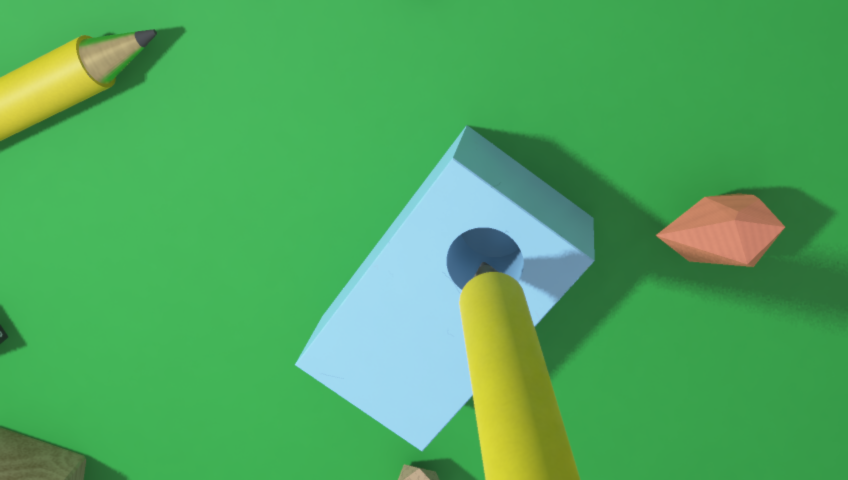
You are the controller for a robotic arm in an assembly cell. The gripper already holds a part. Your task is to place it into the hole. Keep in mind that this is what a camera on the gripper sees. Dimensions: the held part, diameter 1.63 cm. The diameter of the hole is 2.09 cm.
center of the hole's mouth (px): (484, 263)
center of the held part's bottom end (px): (483, 264)
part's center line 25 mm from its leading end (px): (493, 308)
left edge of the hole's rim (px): (447, 254)
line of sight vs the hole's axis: 25°
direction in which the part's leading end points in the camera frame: [-0.03, -0.41, 0.91]
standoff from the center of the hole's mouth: 2.2 mm
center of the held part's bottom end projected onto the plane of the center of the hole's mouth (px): (484, 261)
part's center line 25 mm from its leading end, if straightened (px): (473, 307)
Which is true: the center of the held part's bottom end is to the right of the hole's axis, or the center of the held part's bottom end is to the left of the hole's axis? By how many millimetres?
0.1 mm left
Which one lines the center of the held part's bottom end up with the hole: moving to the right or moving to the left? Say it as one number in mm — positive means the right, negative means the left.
0.1
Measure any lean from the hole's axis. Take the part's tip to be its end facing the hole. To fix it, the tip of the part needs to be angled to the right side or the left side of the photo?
It needs to be angled to the right side.
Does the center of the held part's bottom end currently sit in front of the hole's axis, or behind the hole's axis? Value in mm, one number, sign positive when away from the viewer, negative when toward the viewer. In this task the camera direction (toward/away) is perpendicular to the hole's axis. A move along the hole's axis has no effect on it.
-0.6
